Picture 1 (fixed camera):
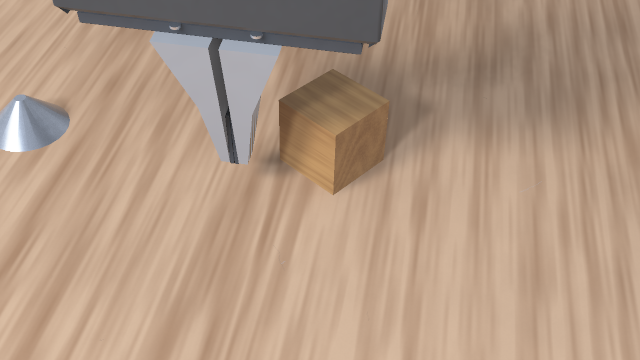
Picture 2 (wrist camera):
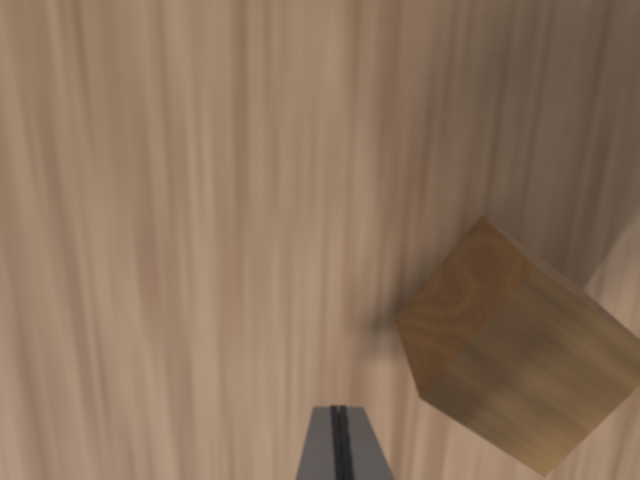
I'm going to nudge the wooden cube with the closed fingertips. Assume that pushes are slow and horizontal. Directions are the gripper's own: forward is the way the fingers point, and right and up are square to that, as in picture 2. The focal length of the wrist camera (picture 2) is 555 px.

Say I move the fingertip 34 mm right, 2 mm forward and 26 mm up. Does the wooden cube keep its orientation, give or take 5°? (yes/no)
no

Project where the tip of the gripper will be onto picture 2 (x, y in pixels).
[472, 337]

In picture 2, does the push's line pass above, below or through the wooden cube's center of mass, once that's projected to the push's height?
Above it

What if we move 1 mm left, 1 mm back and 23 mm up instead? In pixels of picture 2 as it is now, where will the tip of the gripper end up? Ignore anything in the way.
[338, 349]
